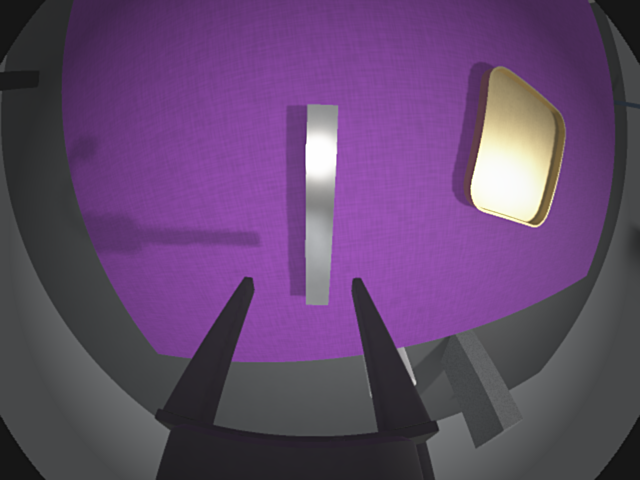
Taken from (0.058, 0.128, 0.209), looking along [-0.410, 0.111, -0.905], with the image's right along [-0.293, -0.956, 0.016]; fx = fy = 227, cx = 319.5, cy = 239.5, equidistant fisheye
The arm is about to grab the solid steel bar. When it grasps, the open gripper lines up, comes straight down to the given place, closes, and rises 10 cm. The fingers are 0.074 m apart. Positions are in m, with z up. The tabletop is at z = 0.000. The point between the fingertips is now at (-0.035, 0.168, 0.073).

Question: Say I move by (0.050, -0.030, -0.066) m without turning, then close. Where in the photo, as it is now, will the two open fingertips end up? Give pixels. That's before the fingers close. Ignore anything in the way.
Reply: (279, 189) and (359, 190)

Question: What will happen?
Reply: It's held firmly, and lifts cleanly.

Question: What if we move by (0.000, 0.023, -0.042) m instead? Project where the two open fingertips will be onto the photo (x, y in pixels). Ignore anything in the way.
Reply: (242, 263) and (320, 264)

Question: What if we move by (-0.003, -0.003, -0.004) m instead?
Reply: (260, 283) and (356, 283)

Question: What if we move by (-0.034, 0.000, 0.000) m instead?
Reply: (271, 315) and (360, 315)

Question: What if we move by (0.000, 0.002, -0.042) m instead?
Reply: (262, 257) and (343, 258)
